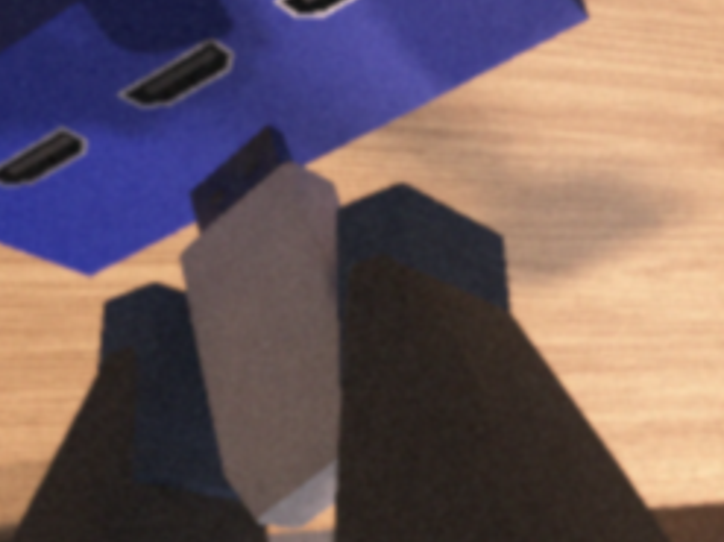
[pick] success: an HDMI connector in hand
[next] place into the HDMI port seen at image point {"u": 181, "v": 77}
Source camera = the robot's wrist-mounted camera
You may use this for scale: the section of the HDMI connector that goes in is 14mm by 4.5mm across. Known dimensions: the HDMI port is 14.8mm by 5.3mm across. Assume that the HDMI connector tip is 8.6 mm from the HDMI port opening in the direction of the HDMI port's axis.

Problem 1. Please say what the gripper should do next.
Swing the HDMI connector's rear end 9° left and 10° away from the camera, pivoting on its tip. Roll it 3° clockwise, as seen from its rear end. Move the HDMI connector 7 mm left and 7 mm toward the camera. Then guide it straight in.
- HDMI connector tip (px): [240, 163]
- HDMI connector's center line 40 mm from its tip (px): [320, 448]
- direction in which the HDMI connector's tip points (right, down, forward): [-0.33, -0.69, 0.65]
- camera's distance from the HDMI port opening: 14.1 cm
